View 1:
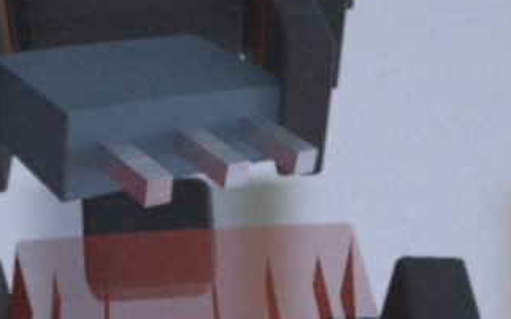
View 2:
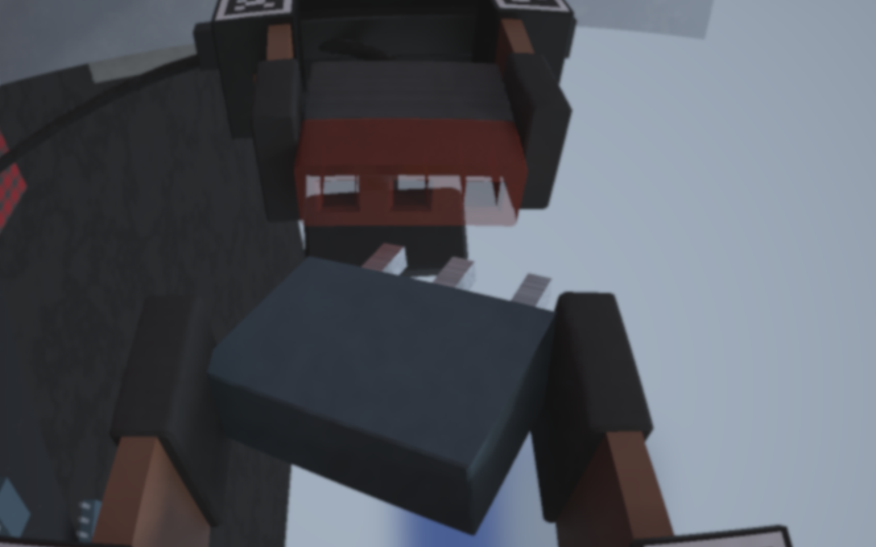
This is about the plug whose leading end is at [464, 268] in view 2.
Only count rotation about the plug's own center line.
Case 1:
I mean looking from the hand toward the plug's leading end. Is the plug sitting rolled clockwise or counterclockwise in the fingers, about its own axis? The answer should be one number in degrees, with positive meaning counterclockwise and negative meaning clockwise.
9.3
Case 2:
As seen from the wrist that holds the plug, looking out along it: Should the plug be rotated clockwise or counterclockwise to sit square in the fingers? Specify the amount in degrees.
clockwise, 9.3 deg
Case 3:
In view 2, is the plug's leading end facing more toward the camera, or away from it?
away
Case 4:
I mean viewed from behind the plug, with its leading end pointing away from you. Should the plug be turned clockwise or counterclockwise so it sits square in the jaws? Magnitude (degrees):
clockwise, 9.3 deg
